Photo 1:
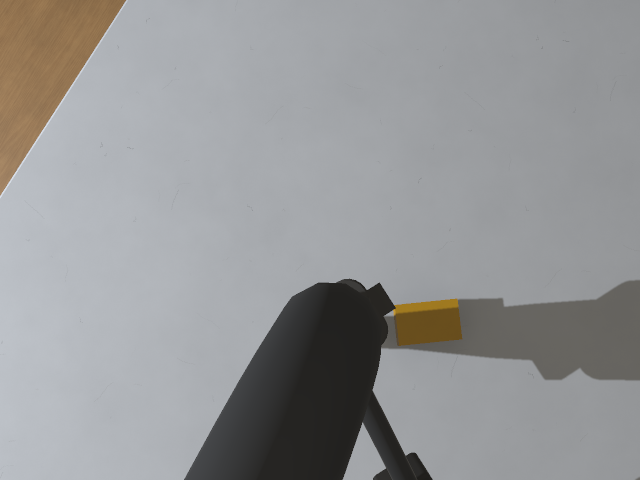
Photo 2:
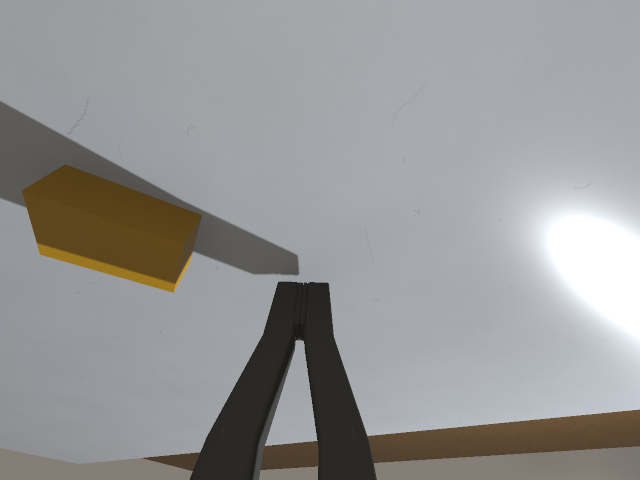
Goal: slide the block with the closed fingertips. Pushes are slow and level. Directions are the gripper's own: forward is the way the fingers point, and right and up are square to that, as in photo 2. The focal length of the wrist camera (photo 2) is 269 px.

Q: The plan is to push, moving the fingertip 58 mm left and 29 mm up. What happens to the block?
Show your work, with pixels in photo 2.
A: The push goes from [303, 291] to [155, 243].
In photo 2, it goes mostly left.
The center of mass is at [124, 234].
The push's line passes through the center of mass.
Pushing left, through the center of mass, slides it with almost no turn.
Answer: It slides along with almost no turn.

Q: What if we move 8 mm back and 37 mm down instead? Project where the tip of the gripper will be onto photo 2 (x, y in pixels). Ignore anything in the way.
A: [305, 348]

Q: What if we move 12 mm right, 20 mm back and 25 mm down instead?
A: [328, 359]
